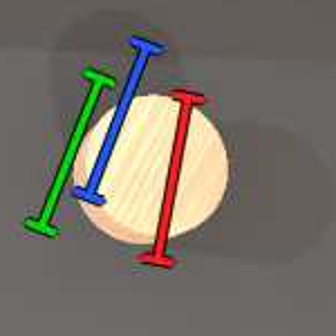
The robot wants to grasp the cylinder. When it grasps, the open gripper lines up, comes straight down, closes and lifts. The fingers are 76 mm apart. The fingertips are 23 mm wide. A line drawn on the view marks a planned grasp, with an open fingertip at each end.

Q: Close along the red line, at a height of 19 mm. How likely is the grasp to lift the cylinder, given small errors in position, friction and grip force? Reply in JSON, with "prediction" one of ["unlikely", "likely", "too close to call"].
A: {"prediction": "likely"}
